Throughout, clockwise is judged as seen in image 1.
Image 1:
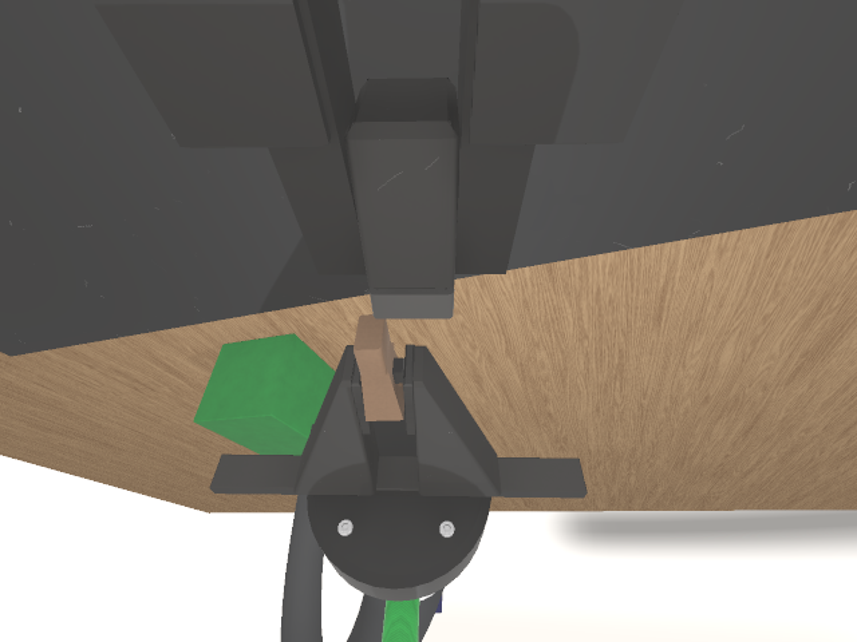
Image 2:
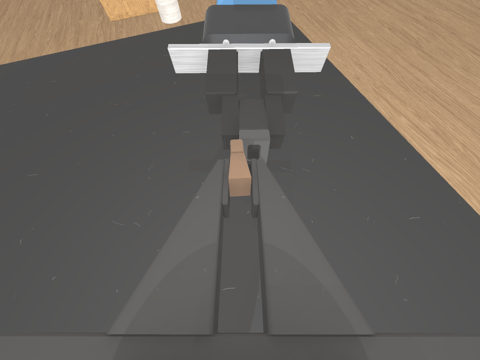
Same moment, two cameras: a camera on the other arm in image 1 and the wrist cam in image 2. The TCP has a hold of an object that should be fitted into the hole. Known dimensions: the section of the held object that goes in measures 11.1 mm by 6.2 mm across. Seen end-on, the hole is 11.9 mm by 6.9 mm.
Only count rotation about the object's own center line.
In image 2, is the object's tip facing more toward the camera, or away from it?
away
